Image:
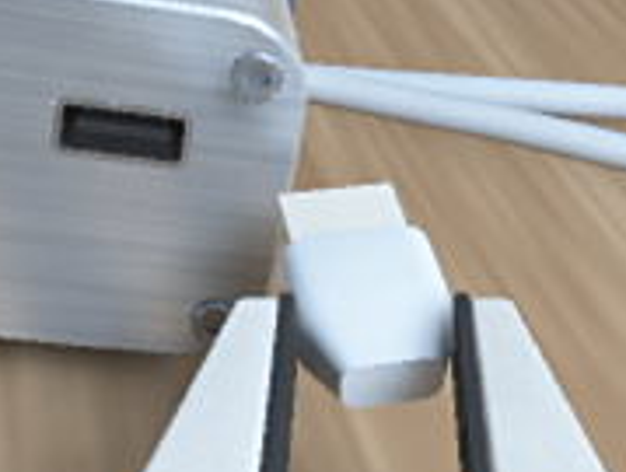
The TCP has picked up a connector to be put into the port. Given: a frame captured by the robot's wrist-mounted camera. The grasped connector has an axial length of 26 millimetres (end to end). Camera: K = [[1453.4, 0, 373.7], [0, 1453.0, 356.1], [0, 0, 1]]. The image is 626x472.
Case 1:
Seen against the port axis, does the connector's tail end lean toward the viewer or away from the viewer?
away
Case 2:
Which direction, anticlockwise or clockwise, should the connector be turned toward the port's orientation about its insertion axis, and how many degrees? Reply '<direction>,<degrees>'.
clockwise,12
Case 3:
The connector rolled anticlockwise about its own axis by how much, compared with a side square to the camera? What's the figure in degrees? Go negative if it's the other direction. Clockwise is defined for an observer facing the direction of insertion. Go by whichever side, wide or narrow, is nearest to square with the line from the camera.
-15
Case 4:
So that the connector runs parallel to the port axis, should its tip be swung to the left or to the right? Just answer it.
right
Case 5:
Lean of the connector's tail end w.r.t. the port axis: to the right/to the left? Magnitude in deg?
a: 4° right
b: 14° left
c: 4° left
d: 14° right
a
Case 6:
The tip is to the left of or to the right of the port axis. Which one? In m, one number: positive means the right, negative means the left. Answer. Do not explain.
0.019
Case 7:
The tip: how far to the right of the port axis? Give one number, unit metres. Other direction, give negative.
0.019
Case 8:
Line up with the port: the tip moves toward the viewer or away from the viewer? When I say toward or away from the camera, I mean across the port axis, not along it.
toward
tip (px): (333, 205)
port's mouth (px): (122, 133)
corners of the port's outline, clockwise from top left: (63, 102), (186, 119), (180, 163), (58, 147)
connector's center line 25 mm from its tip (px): (390, 375)
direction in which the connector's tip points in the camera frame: [-0.21, -0.65, 0.73]
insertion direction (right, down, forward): [-0.13, -0.54, 0.83]
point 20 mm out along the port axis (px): (119, 231)
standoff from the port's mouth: 0.005 m
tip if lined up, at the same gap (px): (122, 156)
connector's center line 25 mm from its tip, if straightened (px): (366, 342)
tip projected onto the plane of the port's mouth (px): (328, 181)
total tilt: 10°
